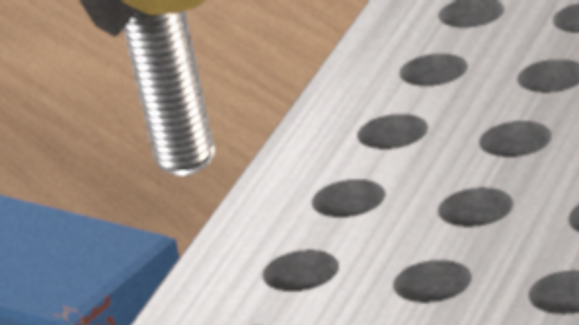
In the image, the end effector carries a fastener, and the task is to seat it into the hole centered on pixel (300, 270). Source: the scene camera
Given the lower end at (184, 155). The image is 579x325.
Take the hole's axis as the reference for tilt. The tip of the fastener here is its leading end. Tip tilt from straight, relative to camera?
15° away from the camera.

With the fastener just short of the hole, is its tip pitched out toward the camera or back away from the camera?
Back away from the camera

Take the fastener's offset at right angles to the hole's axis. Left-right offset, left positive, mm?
7.4 mm

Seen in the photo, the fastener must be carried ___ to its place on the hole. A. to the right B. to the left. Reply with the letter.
A

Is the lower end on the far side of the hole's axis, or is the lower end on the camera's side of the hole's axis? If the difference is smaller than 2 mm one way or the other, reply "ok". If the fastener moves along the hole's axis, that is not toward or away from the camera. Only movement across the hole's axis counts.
Far side

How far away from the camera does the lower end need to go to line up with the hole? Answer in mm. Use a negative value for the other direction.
-3.5

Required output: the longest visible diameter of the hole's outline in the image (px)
78

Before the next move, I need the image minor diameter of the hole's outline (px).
41

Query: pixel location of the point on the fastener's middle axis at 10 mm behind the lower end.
(164, 62)

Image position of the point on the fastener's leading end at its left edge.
(155, 160)

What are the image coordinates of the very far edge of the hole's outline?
(296, 250)

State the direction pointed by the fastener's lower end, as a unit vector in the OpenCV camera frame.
[0.07, 0.60, 0.79]

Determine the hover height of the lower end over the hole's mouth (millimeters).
10.6

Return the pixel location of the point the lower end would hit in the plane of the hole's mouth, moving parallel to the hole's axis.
(207, 265)

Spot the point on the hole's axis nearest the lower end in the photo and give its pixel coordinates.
(280, 158)

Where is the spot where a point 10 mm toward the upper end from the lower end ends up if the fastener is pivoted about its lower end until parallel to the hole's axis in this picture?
(161, 43)
